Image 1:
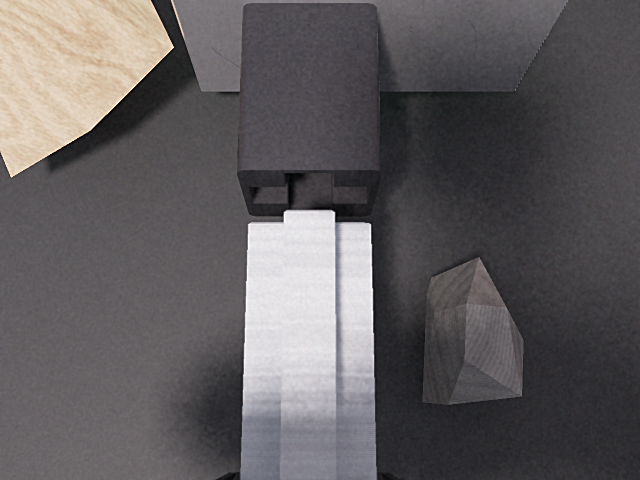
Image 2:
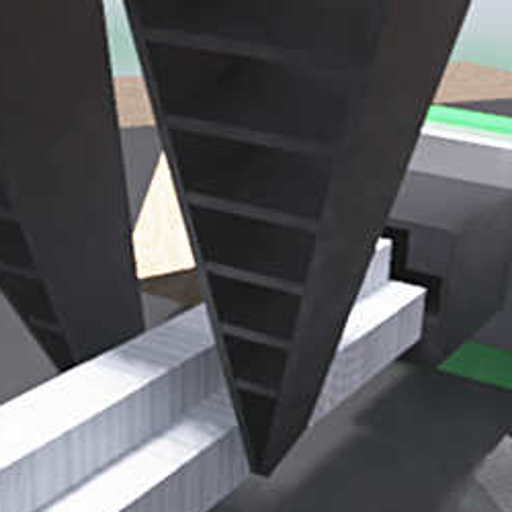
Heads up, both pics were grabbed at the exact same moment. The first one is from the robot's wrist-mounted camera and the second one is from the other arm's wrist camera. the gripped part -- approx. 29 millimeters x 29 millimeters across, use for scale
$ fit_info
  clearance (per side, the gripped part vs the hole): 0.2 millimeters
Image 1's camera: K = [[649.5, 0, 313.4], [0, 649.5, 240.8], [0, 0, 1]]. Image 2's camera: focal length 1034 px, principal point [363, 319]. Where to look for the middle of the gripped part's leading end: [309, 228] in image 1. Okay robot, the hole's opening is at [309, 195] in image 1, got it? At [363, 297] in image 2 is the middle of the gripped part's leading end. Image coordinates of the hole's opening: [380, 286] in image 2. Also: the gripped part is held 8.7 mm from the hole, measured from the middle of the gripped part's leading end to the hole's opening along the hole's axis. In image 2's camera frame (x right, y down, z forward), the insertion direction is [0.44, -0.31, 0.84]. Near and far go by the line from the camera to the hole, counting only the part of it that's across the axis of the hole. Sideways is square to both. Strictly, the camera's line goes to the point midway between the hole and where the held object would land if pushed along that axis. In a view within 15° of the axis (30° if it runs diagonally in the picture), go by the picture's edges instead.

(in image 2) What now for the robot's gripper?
It's lined up and straight, so guide it straight in.
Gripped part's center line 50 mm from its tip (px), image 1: [308, 441]
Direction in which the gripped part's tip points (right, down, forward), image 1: [0.00, -0.96, 0.28]
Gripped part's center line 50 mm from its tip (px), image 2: [240, 378]
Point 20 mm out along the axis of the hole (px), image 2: [340, 313]
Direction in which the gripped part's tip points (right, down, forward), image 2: [0.45, -0.31, 0.84]
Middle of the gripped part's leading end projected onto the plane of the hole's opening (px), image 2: [380, 286]
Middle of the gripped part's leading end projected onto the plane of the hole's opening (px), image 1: [309, 195]
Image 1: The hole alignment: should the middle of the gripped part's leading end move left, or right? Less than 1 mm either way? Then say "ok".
ok
